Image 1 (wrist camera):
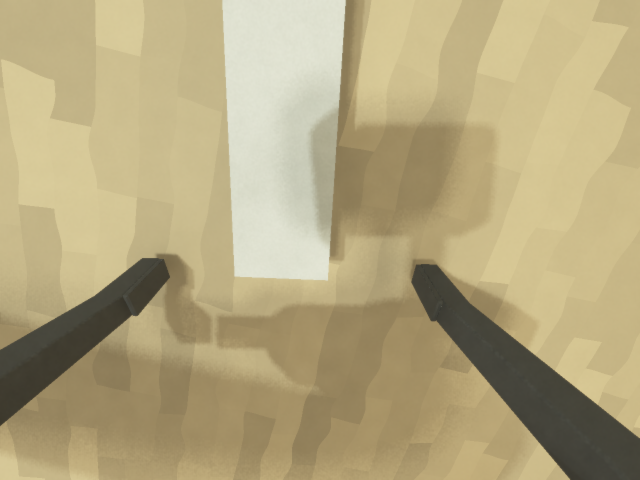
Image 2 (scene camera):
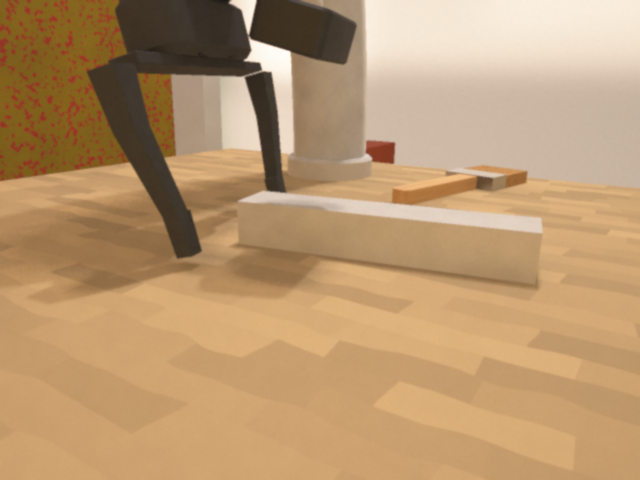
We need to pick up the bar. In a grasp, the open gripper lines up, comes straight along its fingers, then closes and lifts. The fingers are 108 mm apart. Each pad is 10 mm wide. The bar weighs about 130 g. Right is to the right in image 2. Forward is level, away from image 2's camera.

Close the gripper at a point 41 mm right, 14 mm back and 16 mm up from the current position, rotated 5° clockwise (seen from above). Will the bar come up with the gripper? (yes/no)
yes
